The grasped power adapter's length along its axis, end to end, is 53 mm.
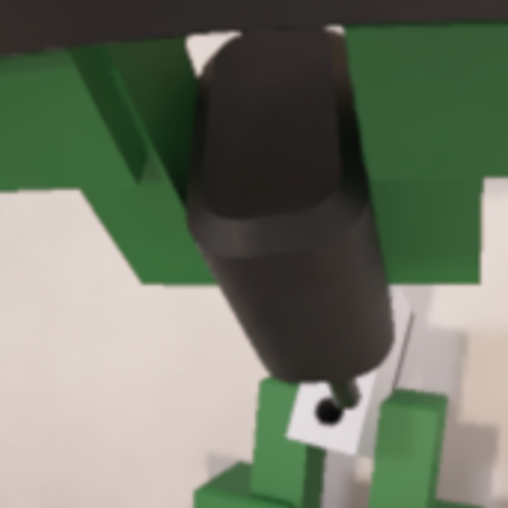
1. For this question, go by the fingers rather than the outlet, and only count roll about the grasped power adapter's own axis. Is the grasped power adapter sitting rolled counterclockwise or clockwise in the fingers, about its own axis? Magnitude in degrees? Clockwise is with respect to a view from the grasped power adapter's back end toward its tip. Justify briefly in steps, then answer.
Across its tip, its midline runs from (330, 345) to (356, 342)
Square in the fingers, that would run from (330, 344) to (356, 344)
So it's rolled about 9° counterclockwise
So: Counterclockwise, 9°
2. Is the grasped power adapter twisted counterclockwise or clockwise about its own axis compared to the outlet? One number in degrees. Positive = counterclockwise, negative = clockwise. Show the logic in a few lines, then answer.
Across its tip, its midline runs from (330, 345) to (356, 342)
Matched to the outlet, that would run from (331, 341) to (355, 347)
So it's rolled about 22° counterclockwise
So: 22
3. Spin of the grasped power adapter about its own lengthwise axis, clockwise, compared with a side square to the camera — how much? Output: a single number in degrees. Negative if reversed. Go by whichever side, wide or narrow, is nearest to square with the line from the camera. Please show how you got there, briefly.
Across its tip, its midline runs from (330, 345) to (356, 342)
Square to the camera, that would run from (330, 348) to (355, 340)
So it's rolled about 12° clockwise
So: 12
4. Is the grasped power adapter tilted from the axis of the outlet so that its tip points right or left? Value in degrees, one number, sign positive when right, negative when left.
-3
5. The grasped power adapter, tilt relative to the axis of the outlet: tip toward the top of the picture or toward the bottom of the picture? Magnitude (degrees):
Down, 15°
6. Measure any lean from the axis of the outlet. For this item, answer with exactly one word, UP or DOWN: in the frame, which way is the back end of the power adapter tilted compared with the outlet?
UP
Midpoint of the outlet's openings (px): (342, 360)
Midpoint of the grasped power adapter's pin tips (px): (343, 344)
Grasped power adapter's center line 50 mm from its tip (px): (276, 129)
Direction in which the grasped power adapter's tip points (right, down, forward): [0.04, 0.58, 0.82]
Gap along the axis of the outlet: 13.5 mm
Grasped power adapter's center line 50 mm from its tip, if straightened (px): (237, 242)
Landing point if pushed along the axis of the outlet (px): (359, 358)
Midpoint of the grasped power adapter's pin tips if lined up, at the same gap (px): (325, 345)
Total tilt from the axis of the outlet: 15°
